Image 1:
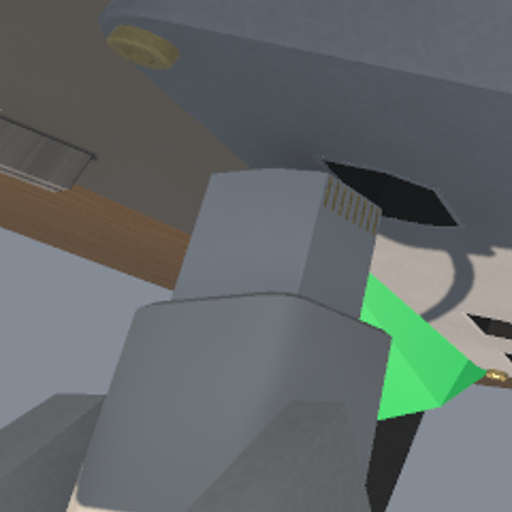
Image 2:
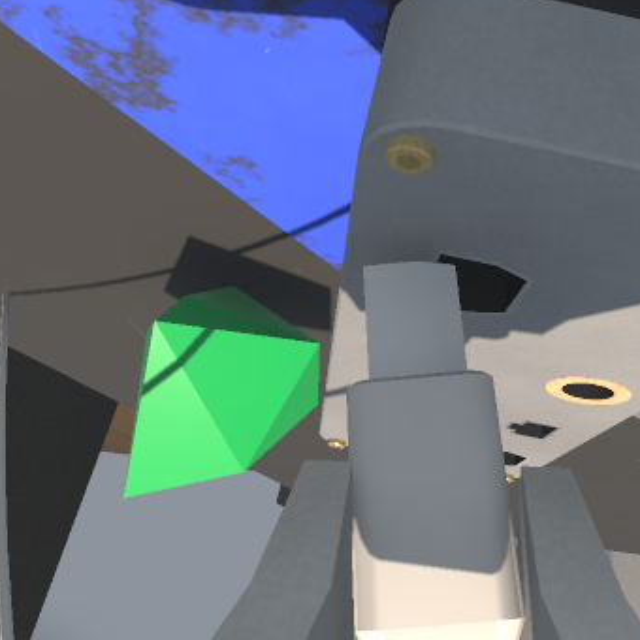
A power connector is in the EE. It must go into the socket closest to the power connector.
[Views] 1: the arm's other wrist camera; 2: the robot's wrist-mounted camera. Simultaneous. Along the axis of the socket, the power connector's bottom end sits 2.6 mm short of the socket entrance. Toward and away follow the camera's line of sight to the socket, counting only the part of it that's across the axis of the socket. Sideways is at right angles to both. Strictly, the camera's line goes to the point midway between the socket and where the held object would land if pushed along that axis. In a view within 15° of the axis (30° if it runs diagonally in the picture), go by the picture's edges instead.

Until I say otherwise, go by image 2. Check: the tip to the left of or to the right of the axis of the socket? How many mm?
8.4 mm left
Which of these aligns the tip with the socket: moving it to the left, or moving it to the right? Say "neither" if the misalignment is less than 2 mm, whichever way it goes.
Right
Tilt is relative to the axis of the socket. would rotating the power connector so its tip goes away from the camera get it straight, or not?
yes
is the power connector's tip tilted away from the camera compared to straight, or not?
no
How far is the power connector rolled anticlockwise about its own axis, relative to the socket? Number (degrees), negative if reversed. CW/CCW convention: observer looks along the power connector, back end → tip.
+11
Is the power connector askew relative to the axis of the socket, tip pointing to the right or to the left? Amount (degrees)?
14° left
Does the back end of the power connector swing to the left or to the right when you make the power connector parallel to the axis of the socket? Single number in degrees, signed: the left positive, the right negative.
+14
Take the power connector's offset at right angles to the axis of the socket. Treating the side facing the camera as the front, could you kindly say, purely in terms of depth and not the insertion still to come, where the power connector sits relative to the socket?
In front of it
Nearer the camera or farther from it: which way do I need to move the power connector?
Farther from it.
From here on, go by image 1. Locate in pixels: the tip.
(309, 194)
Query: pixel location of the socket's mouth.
(397, 198)
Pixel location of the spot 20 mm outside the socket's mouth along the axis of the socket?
(320, 360)
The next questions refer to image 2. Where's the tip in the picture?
(412, 284)
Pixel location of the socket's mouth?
(472, 288)
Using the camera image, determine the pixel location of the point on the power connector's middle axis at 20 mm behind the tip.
(425, 436)
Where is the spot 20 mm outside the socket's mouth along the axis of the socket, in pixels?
(454, 431)
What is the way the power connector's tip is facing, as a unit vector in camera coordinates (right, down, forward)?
[-0.07, -0.87, 0.50]
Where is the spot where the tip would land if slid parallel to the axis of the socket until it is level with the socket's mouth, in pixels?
(415, 267)
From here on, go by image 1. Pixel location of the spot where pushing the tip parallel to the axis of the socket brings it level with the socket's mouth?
(319, 175)
